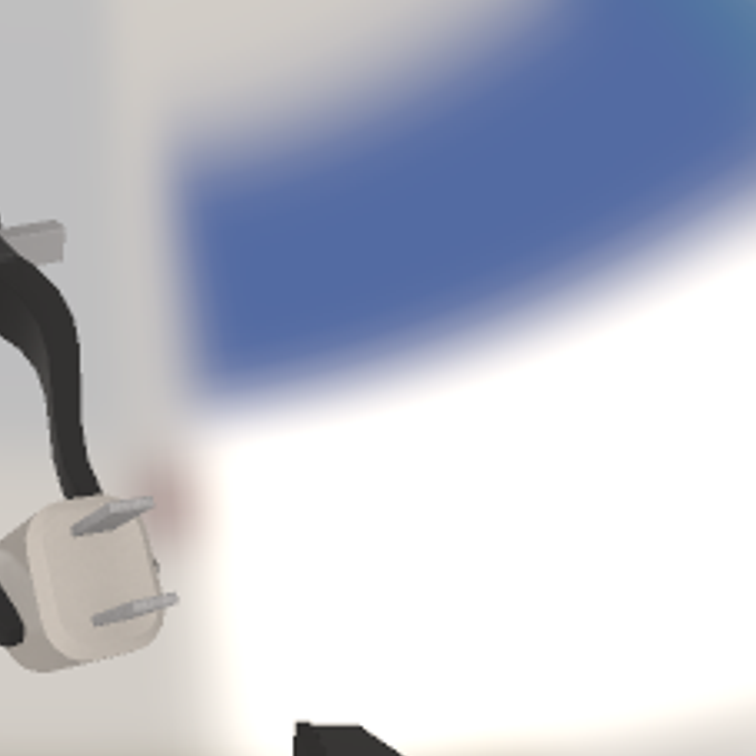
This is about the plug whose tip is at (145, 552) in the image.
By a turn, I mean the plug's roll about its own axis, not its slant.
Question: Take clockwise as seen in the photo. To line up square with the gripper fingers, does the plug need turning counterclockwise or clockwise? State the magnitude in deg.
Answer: 8° counterclockwise
